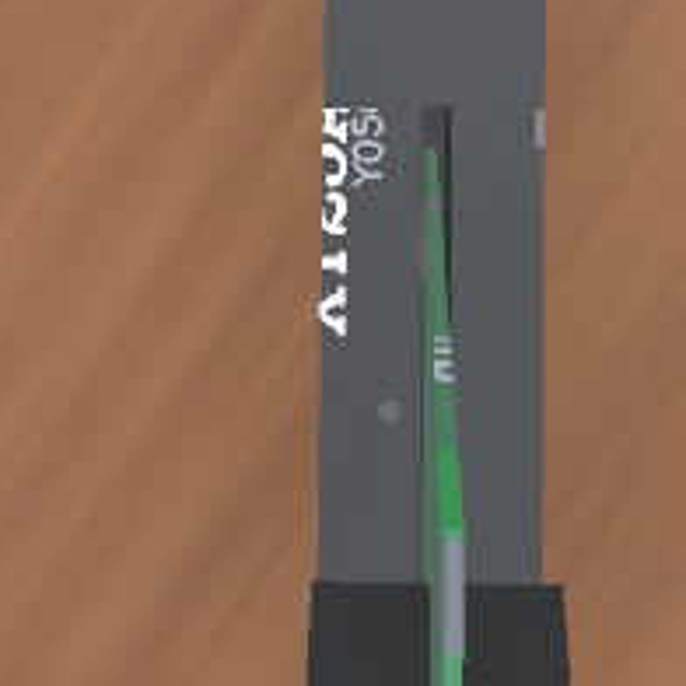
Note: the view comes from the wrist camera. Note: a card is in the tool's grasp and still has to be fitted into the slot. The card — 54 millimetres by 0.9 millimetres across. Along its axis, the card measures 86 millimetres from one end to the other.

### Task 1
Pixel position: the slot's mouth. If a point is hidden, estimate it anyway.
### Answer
[434, 410]

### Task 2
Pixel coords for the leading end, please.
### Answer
[427, 467]

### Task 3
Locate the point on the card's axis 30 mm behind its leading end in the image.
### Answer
[431, 620]

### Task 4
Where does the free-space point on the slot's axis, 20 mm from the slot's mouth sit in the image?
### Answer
[437, 489]

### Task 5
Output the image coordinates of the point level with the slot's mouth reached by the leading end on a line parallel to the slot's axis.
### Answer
[426, 414]

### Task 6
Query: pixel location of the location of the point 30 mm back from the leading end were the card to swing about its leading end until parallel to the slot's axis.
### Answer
[431, 620]

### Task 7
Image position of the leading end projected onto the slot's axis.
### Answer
[436, 462]
